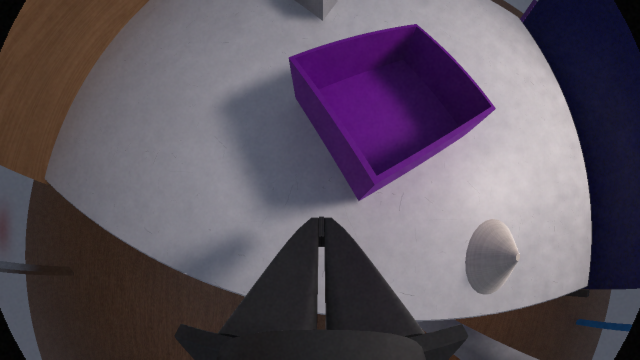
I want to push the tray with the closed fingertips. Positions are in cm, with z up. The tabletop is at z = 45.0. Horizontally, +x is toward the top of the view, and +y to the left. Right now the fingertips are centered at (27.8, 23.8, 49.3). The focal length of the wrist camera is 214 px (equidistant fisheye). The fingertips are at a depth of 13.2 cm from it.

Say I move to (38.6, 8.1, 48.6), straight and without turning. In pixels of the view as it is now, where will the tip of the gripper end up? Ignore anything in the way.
(476, 104)

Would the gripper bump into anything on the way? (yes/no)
yes

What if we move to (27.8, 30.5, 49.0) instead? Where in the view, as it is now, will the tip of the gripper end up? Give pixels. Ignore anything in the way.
(223, 219)

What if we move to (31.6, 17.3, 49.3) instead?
(413, 165)

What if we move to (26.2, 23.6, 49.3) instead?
(324, 247)

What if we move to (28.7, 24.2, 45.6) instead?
(316, 214)

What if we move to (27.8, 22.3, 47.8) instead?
(343, 223)
